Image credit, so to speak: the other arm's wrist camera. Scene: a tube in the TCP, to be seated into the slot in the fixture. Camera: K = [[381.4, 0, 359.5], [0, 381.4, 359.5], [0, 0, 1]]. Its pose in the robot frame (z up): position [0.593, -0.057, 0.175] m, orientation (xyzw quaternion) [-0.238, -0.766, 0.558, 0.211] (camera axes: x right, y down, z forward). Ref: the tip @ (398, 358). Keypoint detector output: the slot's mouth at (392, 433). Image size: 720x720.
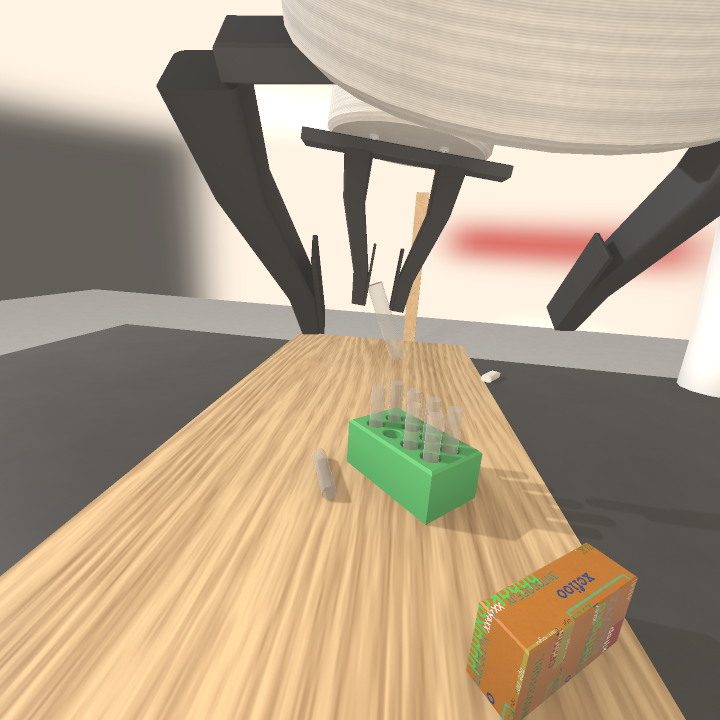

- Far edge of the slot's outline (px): (392, 429)
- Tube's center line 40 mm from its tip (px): (378, 295)
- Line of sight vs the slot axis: 63°
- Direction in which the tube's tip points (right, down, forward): [0.31, 0.91, 0.27]
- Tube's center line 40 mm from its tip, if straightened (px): (404, 291)
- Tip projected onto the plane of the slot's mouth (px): (391, 429)
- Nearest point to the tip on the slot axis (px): (399, 361)

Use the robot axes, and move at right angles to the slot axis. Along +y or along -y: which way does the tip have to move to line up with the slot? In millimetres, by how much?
+y, 4.0 mm

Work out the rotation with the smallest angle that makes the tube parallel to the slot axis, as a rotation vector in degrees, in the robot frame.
[-13, -17, 0]

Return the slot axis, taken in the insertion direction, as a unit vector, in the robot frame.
[0.00, 0.00, -1.00]

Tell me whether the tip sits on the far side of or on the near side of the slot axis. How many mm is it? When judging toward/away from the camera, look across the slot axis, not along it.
Far side, 4.8 mm

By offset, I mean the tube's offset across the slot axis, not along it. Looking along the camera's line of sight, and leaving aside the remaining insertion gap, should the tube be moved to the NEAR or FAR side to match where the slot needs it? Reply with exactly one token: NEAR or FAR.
NEAR

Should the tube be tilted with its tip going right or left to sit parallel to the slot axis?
Left

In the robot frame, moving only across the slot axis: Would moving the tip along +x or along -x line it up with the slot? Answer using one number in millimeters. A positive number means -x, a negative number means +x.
-2.8
